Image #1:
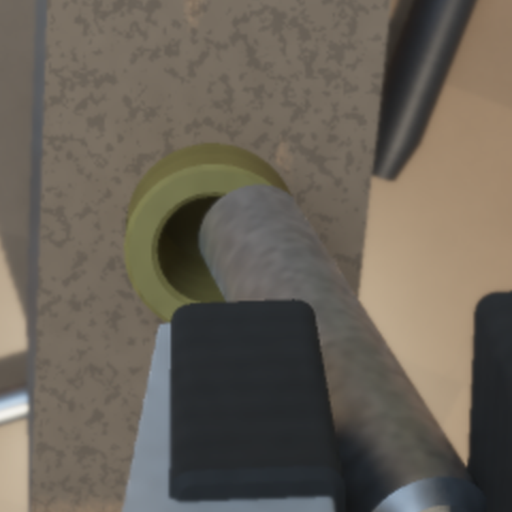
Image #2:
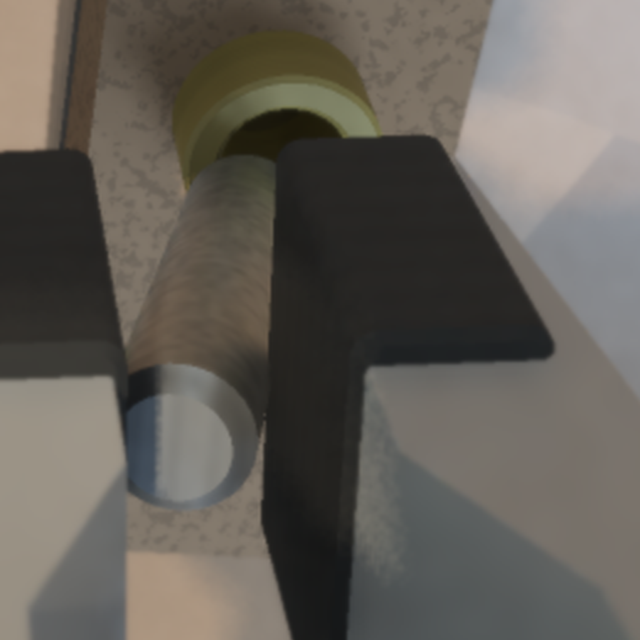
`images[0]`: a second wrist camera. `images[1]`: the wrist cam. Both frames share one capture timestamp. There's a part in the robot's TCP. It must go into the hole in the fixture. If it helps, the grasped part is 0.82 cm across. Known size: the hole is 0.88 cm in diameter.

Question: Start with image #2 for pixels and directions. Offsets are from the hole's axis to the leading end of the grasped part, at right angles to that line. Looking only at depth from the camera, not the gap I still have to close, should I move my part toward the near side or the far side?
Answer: Toward the near side.
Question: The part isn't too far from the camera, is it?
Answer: Yes, it is.
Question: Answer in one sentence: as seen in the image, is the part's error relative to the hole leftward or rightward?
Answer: Its error is leftward.
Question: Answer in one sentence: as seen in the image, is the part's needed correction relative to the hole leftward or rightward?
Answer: Its needed correction is rightward.
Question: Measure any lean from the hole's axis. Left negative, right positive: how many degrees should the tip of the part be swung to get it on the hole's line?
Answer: -9°
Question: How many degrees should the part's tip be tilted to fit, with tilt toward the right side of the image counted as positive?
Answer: -9°
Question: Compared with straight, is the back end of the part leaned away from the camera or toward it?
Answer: Toward the camera
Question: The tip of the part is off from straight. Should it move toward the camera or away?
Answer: toward
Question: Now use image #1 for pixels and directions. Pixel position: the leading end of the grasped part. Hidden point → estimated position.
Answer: (247, 225)
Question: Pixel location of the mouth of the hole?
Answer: (213, 252)
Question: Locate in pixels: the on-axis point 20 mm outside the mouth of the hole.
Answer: (219, 343)
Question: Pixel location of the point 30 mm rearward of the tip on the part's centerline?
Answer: (383, 460)
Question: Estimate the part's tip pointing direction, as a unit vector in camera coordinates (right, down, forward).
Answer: [-0.25, -0.55, 0.80]
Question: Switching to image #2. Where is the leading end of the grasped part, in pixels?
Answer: (246, 206)
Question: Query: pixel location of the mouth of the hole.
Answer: (284, 167)
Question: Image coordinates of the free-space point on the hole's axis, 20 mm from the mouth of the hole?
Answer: (336, 340)
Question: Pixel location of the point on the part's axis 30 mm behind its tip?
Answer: (193, 382)
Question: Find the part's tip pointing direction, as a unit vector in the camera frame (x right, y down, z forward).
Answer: [0.25, -0.32, 0.91]
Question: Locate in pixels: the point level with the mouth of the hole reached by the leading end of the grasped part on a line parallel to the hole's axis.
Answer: (244, 198)
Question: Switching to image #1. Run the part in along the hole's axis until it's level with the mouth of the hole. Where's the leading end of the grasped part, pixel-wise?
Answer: (246, 221)
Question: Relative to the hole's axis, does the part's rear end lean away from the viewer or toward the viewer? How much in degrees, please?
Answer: Away, 15 deg
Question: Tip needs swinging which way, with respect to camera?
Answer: Away from the camera.
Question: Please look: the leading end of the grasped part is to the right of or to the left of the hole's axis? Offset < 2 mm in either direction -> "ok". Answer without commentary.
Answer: Right
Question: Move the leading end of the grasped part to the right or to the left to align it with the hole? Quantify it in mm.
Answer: Left, 2.8 mm
